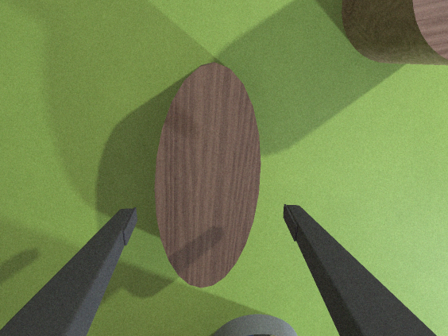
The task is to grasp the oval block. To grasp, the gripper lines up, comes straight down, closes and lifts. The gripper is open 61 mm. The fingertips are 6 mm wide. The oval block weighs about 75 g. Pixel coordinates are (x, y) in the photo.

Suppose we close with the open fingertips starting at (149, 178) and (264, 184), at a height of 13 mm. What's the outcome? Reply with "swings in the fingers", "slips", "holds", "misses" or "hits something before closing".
holds
